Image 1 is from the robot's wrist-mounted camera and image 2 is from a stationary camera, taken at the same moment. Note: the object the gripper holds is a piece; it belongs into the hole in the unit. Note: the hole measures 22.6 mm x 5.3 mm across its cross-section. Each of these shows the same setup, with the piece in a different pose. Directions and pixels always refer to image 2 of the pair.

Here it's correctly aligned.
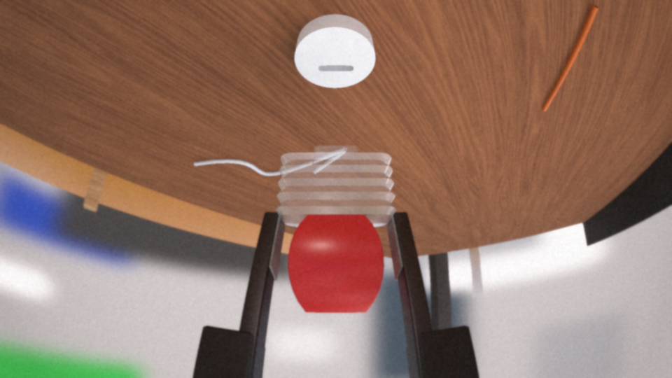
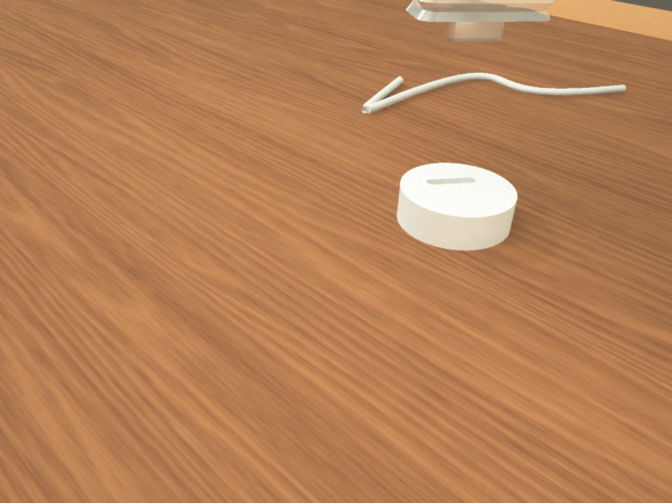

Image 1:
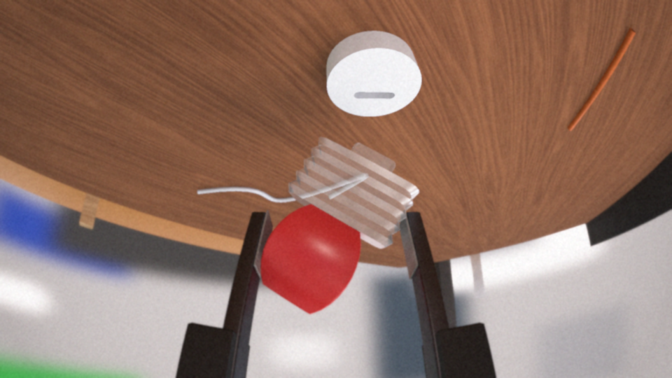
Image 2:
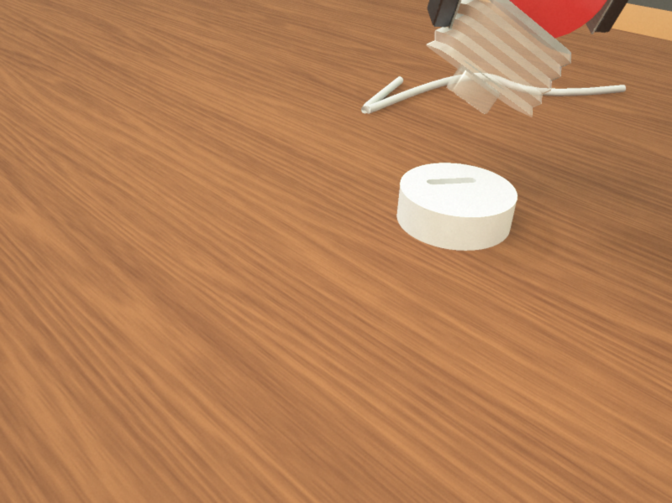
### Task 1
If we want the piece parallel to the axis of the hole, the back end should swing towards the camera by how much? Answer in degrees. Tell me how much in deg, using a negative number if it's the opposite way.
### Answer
22
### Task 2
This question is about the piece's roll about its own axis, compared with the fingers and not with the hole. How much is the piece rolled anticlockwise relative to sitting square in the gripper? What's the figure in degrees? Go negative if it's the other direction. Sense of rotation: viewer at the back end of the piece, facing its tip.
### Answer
2
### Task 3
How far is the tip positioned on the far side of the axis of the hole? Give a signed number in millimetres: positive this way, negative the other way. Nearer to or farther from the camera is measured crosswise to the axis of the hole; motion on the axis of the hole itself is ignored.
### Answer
6
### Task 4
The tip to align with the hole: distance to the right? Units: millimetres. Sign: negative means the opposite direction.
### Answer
-1
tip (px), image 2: (466, 101)
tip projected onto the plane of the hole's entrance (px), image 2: (454, 175)
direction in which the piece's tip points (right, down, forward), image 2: [-0.54, 0.80, 0.25]

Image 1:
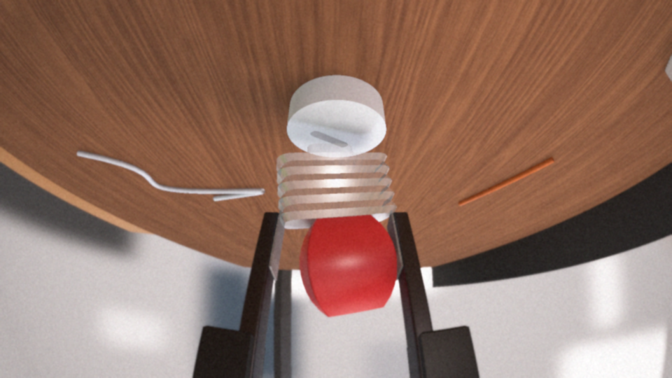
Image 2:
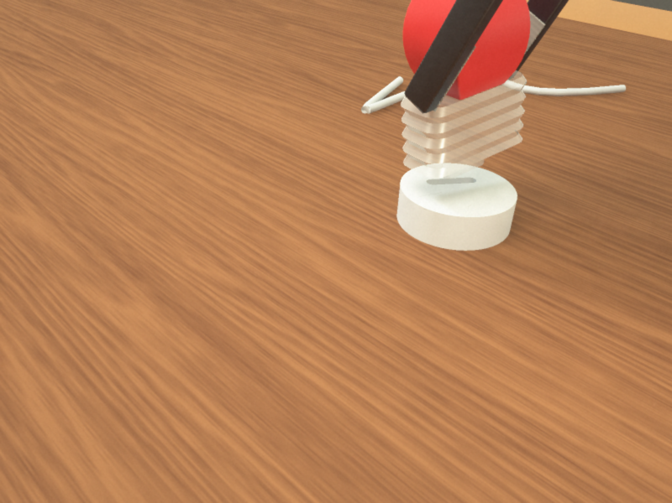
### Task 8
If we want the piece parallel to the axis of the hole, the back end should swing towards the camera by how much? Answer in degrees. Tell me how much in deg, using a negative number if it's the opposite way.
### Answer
-4
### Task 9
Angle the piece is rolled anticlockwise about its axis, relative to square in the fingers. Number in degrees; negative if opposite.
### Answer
-13
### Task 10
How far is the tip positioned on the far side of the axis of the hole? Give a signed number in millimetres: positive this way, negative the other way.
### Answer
-2
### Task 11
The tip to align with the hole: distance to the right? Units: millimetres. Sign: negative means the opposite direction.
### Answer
-4
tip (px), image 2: (463, 170)
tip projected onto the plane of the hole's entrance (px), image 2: (460, 184)
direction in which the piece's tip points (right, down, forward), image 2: [0.10, 0.81, 0.57]

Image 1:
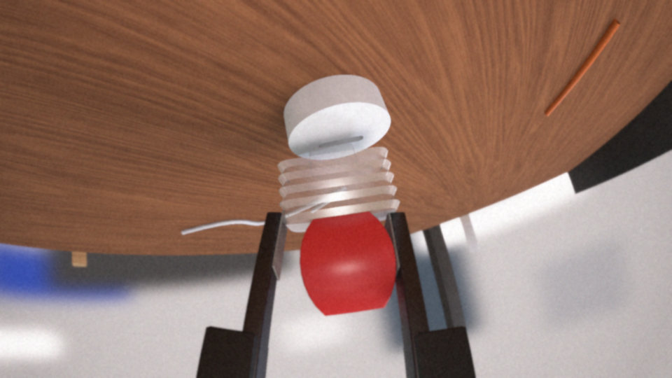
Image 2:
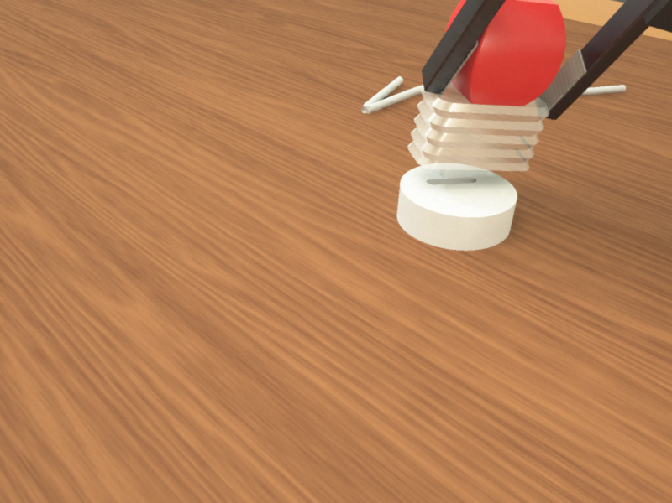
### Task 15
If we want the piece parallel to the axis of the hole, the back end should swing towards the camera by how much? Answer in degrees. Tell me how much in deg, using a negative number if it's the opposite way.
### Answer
-1
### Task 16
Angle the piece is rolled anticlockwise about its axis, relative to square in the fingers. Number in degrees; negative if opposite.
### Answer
3
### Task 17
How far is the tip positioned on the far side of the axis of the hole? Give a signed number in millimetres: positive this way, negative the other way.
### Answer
4
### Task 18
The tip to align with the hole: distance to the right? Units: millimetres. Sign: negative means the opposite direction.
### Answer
-4
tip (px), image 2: (462, 176)
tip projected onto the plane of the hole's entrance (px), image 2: (462, 178)
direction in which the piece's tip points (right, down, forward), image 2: [-0.15, 0.80, 0.57]
